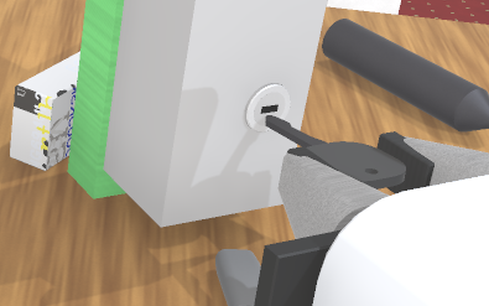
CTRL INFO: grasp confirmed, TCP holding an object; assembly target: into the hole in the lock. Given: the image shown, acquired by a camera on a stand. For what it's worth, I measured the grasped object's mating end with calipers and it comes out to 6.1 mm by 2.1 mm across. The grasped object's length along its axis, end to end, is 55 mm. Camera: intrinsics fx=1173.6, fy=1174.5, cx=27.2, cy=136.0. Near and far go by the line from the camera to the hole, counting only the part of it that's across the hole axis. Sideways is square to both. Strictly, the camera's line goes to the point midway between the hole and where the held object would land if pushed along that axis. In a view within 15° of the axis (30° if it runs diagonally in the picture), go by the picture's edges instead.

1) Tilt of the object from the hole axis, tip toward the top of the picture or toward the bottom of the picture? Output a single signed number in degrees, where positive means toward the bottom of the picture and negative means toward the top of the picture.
5

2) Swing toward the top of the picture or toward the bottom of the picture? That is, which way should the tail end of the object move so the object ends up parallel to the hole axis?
Down

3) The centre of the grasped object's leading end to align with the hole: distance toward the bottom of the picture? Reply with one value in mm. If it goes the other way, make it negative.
-2.7

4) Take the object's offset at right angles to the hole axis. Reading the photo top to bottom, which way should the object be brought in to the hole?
Toward the top

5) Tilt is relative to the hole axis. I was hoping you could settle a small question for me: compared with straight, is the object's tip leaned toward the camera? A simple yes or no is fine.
No

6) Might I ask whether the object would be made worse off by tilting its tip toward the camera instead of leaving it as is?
No

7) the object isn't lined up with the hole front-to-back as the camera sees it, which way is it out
back, away from the camera

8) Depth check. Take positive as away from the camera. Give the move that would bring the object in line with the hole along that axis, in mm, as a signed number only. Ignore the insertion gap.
-1.7

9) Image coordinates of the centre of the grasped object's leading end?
(267, 118)

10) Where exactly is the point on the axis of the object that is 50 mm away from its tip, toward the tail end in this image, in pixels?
(372, 177)

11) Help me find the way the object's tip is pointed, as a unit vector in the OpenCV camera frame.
[-0.44, -0.35, 0.83]

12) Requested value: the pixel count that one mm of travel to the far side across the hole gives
2.2

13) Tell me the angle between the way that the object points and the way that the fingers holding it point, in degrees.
4°

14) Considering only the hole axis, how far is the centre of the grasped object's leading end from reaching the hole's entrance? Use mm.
0.3 mm

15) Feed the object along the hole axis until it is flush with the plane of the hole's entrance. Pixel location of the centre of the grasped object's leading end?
(267, 118)
